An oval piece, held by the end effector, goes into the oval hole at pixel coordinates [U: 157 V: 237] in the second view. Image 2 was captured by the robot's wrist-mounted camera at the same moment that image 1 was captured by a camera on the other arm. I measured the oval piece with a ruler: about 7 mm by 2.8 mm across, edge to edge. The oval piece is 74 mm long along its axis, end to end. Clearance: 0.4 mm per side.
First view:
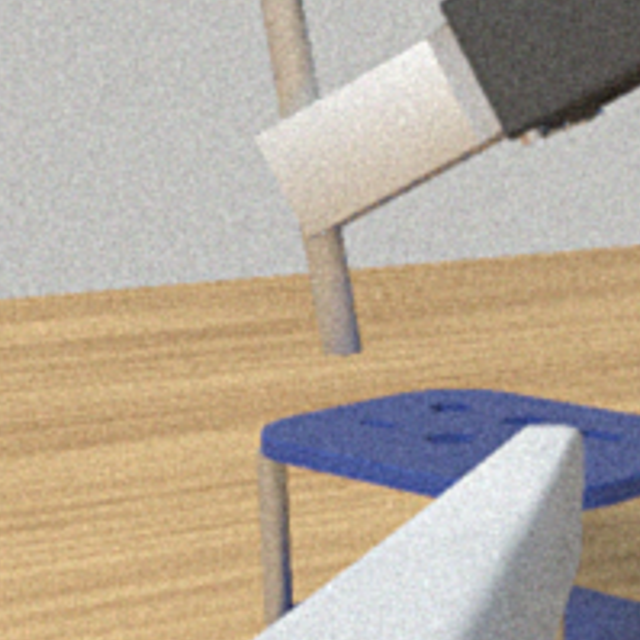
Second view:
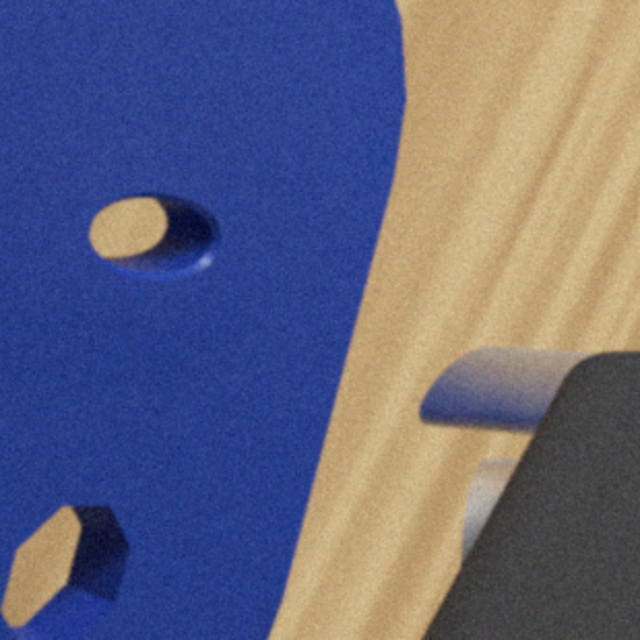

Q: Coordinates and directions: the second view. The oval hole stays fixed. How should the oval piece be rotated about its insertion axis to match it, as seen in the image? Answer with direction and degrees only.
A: clockwise 31 degrees
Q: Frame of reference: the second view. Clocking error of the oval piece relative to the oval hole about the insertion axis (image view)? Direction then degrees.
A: CCW 31 deg
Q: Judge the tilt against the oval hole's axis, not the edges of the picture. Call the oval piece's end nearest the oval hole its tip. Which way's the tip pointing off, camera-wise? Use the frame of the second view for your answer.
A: Away from the camera.
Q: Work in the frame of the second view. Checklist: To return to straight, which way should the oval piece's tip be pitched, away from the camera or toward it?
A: The tip should be pitched 3° toward the camera.
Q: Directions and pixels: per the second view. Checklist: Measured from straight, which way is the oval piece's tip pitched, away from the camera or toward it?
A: The tip is pitched 3° away from the camera.
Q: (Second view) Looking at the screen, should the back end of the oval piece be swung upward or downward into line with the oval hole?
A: downward
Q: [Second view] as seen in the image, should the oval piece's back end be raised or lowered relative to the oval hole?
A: it should be lowered.
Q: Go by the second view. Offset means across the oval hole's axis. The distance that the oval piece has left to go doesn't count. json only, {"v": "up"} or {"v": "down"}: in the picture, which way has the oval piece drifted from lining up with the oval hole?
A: {"v": "down"}
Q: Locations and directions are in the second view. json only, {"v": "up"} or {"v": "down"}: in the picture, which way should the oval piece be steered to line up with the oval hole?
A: {"v": "up"}
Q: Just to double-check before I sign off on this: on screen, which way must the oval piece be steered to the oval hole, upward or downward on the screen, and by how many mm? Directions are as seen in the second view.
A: Upward, 2.2 mm
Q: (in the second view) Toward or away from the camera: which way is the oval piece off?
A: Away from the camera
